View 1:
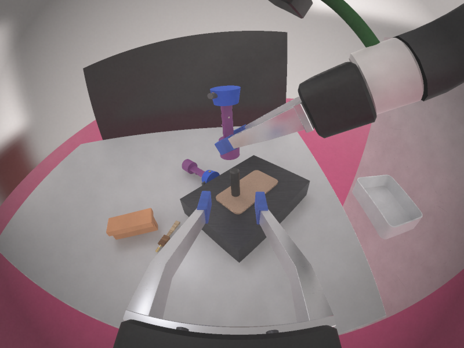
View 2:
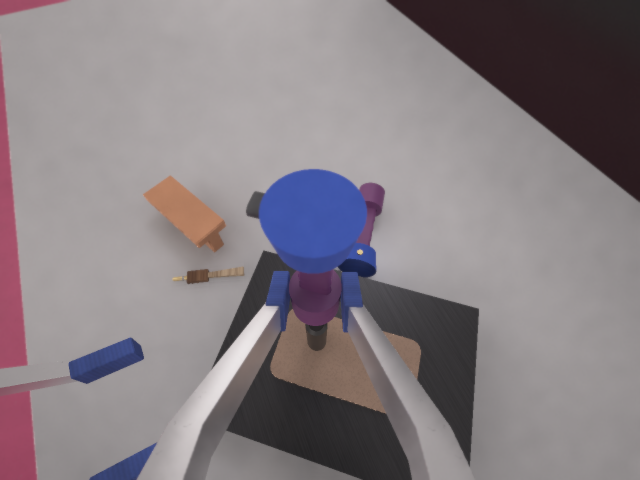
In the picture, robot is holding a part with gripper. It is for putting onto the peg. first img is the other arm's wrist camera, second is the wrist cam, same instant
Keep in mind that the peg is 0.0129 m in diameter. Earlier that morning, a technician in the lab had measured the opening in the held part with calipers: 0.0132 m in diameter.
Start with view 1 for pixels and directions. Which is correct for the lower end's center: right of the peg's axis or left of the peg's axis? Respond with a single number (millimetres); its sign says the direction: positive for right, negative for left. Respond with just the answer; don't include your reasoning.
-4.3

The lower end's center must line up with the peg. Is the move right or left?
Right

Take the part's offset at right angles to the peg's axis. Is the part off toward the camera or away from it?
away

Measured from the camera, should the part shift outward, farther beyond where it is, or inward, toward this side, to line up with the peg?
Inward

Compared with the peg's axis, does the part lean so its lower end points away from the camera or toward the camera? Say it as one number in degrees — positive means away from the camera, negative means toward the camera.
0
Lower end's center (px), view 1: [229, 155]
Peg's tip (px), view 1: [234, 169]
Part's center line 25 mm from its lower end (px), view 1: [228, 137]
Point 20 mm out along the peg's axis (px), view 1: [233, 156]
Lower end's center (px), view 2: [315, 302]
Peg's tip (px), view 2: [316, 323]
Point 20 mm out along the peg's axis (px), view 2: [316, 312]
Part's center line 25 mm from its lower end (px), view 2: [315, 284]
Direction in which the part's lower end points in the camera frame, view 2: [0.00, 0.50, 0.87]
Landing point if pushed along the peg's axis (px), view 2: [316, 315]
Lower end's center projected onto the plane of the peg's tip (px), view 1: [230, 168]
